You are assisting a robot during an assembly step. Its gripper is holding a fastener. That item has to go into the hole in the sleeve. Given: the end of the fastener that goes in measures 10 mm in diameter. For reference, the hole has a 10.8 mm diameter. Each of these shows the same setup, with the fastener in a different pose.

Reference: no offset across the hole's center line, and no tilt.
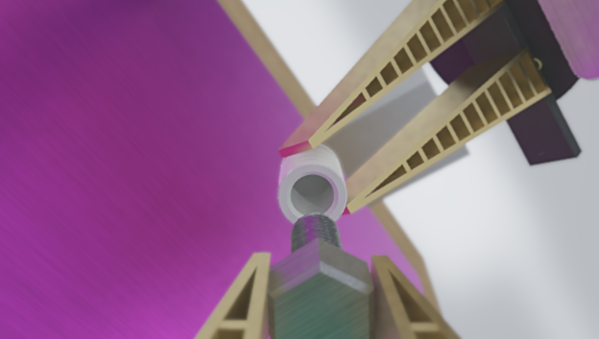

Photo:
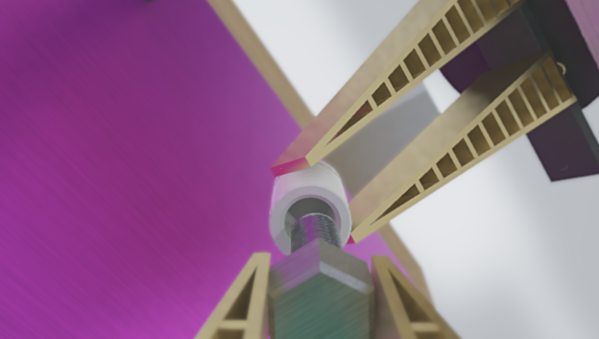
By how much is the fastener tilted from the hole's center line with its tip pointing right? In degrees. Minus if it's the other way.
0
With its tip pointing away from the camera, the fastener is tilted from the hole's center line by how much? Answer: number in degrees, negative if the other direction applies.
-1
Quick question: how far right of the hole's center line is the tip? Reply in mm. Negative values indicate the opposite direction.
0.8
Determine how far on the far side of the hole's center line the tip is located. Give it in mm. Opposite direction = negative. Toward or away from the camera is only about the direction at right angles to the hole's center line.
1.6
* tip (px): (315, 234)
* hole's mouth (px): (310, 224)

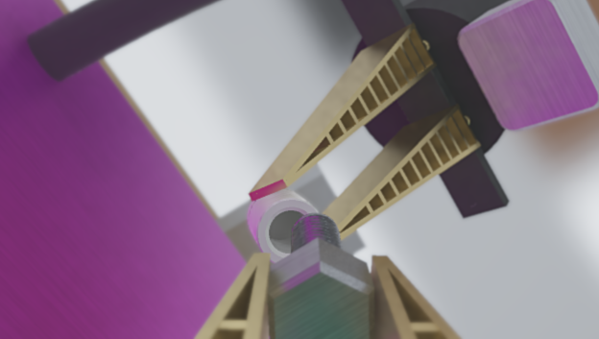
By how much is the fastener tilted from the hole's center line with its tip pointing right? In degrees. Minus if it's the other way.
10
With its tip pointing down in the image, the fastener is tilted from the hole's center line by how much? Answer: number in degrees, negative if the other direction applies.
-9
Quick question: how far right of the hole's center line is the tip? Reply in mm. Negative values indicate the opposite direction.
0.3
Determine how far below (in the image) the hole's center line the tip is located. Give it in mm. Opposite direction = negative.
-5.0
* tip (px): (315, 234)
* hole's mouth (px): (291, 232)

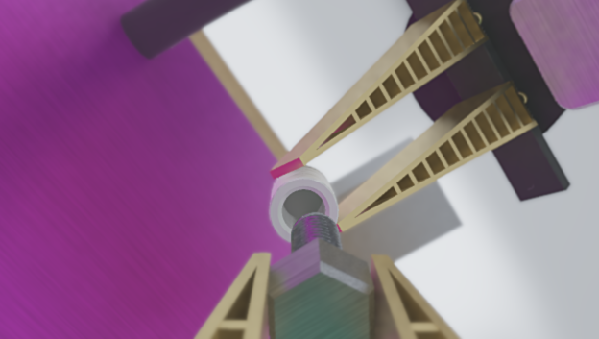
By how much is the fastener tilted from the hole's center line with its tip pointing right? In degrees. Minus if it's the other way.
1
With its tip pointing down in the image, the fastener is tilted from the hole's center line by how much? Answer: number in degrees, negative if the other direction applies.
-7
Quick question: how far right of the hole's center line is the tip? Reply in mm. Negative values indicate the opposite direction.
1.7
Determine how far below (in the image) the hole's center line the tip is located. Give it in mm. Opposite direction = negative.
-0.6
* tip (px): (315, 234)
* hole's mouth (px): (303, 211)

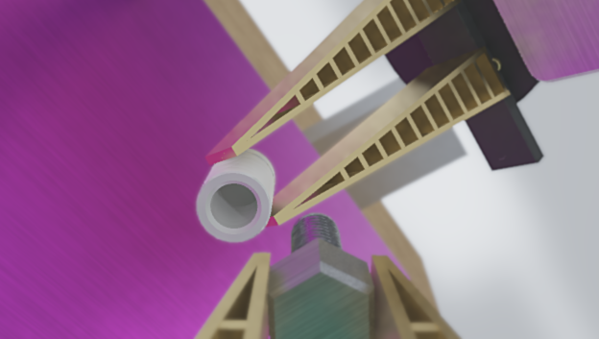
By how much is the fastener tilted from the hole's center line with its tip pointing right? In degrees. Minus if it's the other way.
0
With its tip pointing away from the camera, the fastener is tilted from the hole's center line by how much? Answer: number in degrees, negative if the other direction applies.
0
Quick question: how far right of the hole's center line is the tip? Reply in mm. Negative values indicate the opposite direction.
18.0
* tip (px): (315, 234)
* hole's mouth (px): (233, 207)

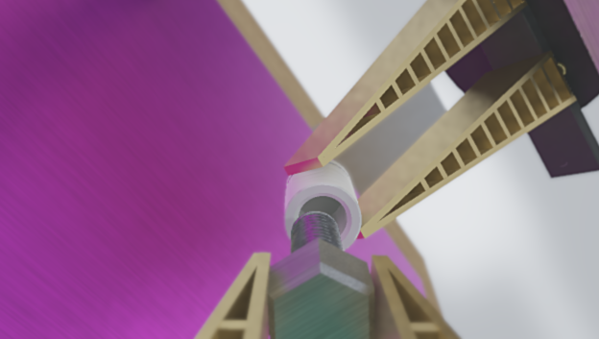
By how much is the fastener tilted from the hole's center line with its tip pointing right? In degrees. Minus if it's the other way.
0
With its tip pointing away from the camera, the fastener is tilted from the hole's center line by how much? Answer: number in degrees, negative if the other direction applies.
-1
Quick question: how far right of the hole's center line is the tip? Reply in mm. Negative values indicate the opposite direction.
-1.8
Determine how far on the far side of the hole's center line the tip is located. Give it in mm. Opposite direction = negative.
-1.1
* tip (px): (315, 233)
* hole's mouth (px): (322, 221)

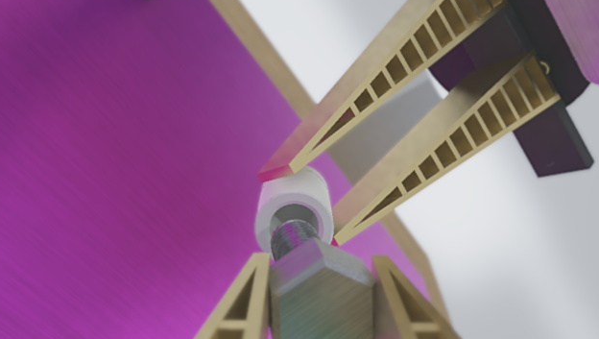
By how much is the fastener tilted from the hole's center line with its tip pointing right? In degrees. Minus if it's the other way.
-8
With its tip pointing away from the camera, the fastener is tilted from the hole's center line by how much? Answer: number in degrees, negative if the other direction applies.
4
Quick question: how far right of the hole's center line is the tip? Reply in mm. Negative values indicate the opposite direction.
0.1
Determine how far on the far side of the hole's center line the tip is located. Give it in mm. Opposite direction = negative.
0.0
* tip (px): (294, 242)
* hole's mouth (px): (294, 229)

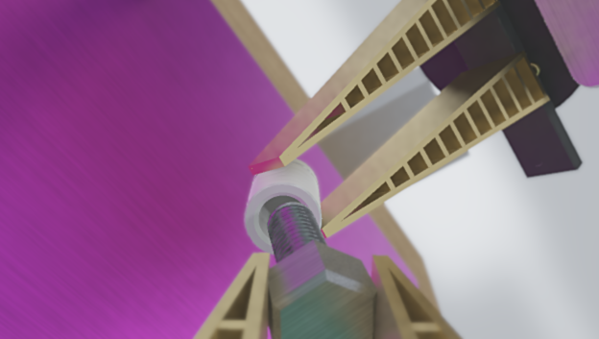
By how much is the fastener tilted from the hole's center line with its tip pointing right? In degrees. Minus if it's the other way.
-10
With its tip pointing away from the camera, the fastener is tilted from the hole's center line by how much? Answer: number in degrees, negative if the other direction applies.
-5
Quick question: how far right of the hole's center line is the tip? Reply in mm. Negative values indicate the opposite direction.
1.8
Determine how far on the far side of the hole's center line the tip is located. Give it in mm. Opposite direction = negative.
-3.3
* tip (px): (291, 223)
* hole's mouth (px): (282, 220)
